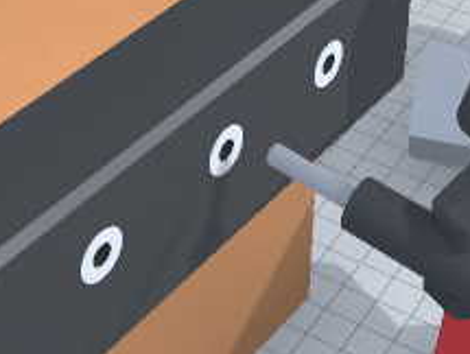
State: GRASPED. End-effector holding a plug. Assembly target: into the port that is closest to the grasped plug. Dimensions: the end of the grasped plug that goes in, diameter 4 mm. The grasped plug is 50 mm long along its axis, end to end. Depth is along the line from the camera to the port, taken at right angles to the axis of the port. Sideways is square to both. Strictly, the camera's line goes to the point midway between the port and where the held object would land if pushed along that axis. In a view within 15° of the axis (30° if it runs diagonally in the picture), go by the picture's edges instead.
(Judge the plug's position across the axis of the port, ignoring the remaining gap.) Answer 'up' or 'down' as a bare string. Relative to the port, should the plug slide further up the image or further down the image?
down
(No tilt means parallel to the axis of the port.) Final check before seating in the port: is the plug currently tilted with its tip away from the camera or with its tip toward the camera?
It is tilted with its tip 3.6° toward the camera.
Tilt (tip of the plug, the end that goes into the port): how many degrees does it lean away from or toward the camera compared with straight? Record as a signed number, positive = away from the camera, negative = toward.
-3.6°
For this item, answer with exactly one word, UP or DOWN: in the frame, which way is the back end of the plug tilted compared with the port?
DOWN
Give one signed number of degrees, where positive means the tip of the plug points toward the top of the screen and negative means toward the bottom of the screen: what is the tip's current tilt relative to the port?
4.0
